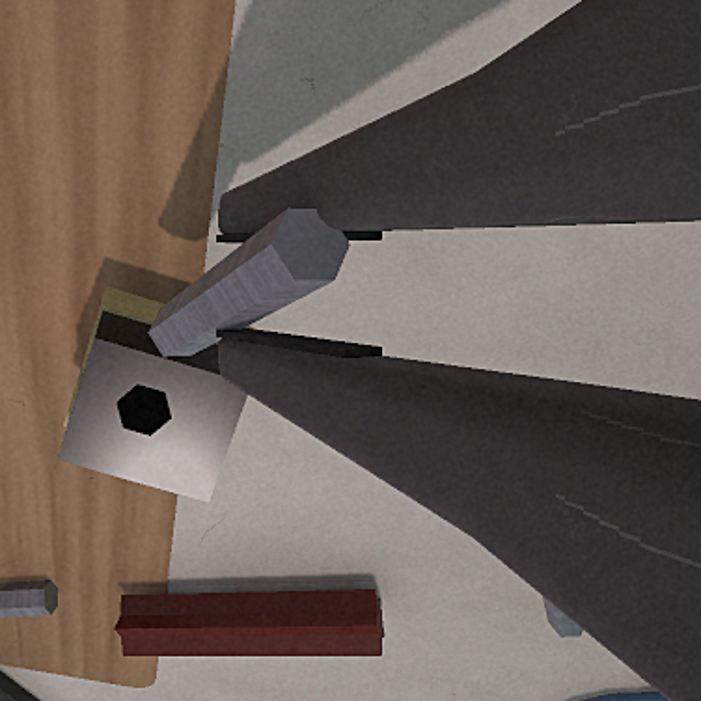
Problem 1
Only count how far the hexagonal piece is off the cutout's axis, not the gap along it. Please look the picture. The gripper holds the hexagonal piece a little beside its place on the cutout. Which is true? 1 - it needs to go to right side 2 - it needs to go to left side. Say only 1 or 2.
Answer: 2
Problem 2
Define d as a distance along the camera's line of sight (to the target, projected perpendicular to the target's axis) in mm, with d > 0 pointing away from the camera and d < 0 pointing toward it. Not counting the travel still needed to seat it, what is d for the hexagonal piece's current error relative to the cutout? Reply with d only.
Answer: -19.2
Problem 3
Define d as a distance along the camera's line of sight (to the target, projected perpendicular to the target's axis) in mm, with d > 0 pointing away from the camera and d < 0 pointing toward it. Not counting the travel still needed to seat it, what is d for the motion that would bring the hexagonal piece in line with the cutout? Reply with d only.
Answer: 19.2
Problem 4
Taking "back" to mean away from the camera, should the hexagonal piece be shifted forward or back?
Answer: back
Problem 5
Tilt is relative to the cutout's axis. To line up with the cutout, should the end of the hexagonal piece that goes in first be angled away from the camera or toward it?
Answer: toward
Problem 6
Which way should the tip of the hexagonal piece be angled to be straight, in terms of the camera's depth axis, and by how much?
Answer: Toward the camera, 32°
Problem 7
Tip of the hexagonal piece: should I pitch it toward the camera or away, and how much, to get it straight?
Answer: Toward, 32°
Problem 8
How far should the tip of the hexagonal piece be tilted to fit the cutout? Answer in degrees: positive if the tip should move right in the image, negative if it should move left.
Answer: +13°
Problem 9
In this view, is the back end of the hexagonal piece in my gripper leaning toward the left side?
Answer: No
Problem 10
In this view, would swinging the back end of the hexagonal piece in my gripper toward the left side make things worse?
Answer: No
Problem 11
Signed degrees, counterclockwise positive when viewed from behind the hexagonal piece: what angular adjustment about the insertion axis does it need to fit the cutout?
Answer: -17
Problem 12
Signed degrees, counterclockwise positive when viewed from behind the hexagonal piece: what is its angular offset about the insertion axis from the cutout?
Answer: +17
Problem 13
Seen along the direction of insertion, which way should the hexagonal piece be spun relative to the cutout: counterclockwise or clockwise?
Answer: It should be spun clockwise.
